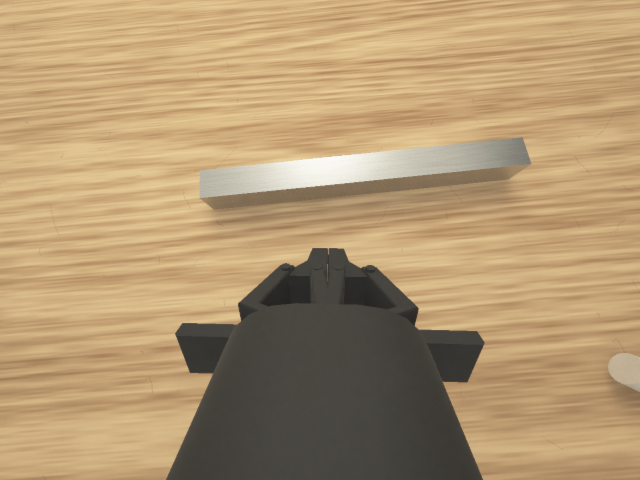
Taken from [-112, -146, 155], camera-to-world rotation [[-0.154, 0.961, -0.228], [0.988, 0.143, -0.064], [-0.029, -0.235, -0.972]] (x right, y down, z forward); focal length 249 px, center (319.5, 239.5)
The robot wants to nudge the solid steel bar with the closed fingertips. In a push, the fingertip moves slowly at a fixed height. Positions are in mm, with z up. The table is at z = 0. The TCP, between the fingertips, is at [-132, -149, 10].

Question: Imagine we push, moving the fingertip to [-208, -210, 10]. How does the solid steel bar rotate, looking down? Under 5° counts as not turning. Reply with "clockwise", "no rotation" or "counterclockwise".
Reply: clockwise
